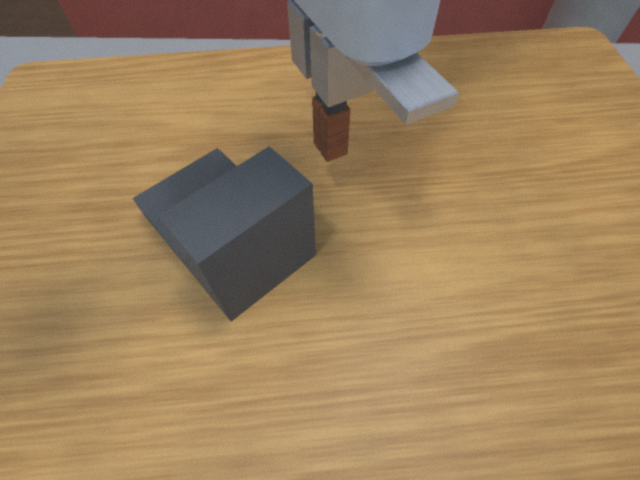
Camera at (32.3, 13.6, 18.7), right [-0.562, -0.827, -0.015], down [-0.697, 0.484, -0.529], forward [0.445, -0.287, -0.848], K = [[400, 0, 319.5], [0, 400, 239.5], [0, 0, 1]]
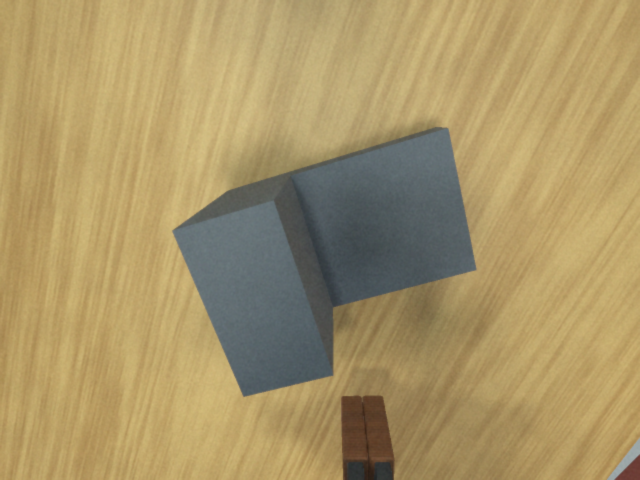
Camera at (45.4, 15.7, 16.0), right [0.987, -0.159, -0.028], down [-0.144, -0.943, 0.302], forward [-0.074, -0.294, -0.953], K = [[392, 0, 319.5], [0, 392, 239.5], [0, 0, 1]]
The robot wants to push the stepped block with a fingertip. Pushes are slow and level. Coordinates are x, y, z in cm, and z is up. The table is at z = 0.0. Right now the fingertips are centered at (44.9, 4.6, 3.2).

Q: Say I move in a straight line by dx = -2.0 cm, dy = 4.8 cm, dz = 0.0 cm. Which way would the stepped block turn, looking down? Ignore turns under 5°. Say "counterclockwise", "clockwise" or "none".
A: clockwise
